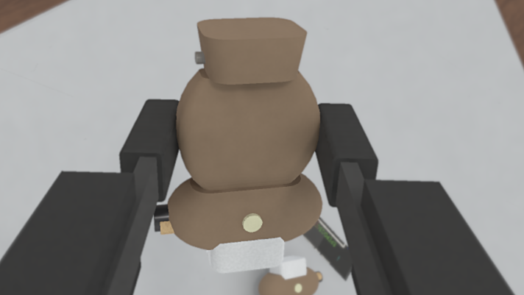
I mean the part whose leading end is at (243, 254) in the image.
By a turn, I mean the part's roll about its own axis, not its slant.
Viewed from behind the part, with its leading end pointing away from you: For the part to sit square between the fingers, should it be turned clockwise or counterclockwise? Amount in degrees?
Clockwise, 13 degrees

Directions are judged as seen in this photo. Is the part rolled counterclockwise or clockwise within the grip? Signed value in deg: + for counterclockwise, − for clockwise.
13

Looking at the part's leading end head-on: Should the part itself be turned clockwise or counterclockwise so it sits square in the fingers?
Counterclockwise
